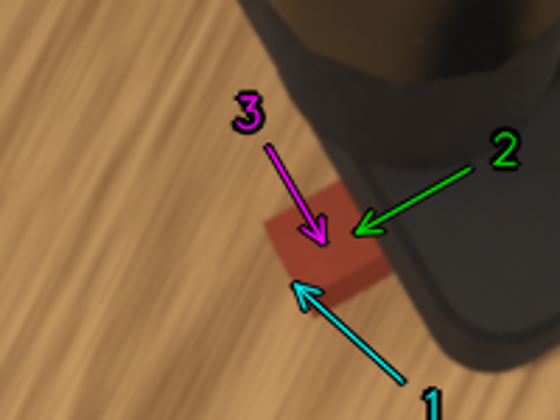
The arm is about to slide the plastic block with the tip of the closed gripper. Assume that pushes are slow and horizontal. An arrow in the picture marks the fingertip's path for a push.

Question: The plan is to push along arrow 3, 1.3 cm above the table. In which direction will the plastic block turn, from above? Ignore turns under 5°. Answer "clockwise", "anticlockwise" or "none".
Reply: none
